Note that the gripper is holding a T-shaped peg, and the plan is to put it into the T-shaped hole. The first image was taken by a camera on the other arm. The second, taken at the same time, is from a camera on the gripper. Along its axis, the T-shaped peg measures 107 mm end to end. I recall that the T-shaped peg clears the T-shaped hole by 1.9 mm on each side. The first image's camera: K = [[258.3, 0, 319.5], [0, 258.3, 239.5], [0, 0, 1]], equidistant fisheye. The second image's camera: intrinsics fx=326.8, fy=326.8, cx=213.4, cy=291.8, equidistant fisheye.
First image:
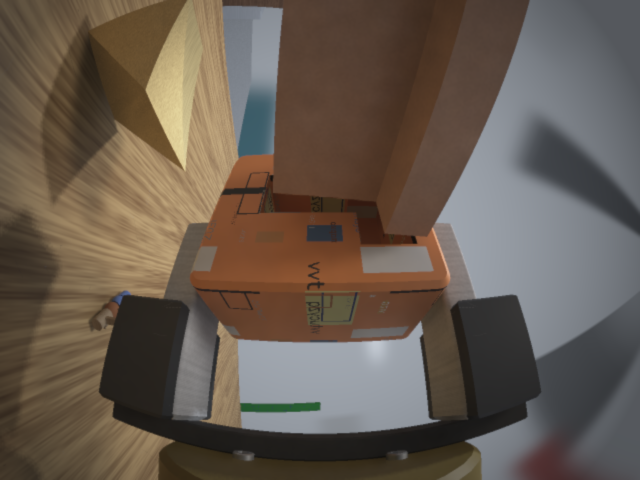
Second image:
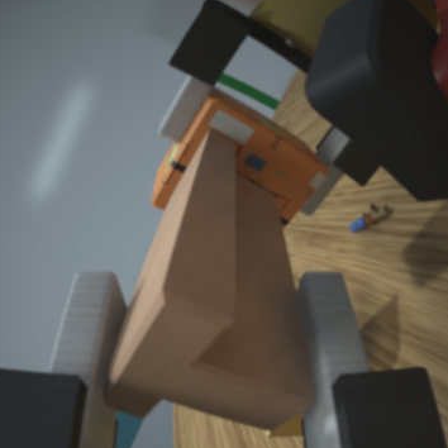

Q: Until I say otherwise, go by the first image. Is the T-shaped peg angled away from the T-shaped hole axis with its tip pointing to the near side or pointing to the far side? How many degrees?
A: near side, 1°
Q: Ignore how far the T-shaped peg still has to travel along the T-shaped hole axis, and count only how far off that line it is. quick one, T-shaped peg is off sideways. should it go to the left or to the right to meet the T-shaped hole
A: to the left
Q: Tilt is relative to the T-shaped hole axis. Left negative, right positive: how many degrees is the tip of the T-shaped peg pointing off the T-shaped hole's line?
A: -7°
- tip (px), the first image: [344, 184]
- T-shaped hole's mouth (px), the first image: [333, 191]
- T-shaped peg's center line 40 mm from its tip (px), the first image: [374, 49]
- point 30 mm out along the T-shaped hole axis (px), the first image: [337, 100]
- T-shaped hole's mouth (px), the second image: [228, 189]
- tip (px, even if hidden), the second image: [227, 186]
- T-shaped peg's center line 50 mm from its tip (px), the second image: [224, 244]
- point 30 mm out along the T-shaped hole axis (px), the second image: [235, 222]
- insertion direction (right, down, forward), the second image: [-0.05, -0.70, 0.71]
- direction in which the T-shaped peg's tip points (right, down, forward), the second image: [0.06, -0.65, 0.75]
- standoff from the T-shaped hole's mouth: 0.49 cm
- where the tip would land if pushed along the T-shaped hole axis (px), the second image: [226, 182]
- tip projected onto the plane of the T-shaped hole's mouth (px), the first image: [343, 197]
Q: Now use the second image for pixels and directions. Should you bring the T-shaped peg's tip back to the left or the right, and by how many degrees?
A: The left, 5°
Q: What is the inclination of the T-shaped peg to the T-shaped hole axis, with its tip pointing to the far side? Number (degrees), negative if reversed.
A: +5
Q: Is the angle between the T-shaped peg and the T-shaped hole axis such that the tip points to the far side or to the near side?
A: far side
